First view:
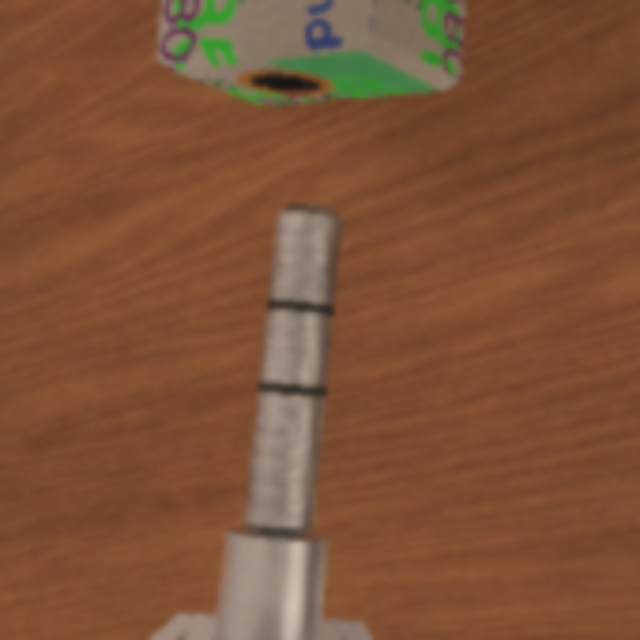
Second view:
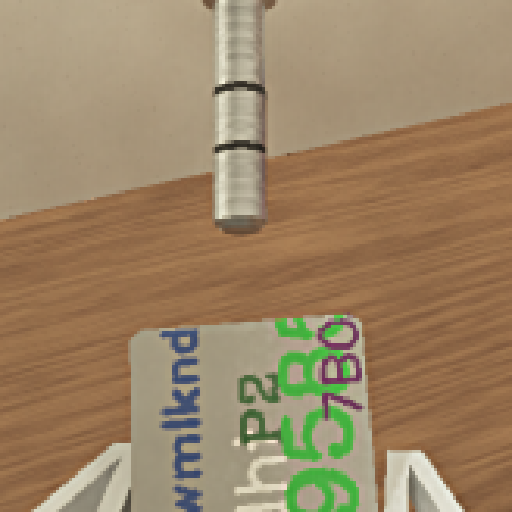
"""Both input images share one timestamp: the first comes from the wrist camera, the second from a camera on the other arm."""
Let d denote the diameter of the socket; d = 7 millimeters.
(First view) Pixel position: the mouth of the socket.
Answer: [285, 83]
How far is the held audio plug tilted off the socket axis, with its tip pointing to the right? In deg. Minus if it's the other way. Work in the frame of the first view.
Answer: 2
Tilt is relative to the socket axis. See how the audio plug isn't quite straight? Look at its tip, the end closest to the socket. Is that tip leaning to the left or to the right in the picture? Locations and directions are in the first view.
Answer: Right
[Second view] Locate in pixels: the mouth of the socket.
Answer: [273, 330]
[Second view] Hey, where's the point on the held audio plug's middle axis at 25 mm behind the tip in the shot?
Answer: [239, 35]
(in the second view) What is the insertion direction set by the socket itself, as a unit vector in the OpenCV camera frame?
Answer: [0.09, 0.93, -0.35]
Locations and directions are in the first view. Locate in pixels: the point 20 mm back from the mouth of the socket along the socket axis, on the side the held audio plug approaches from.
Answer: [269, 290]
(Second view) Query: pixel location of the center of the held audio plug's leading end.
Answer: [240, 230]
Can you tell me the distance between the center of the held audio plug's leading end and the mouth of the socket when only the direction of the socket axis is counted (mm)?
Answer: 12.1 mm
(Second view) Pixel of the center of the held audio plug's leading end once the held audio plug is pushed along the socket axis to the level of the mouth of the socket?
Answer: [245, 334]
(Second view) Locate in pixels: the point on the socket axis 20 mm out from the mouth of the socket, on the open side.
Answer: [263, 160]
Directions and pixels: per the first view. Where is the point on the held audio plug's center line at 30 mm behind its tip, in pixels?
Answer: [277, 533]
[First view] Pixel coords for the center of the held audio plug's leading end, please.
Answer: [311, 207]
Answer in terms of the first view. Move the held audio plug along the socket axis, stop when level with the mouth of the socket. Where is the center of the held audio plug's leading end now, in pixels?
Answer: [320, 84]
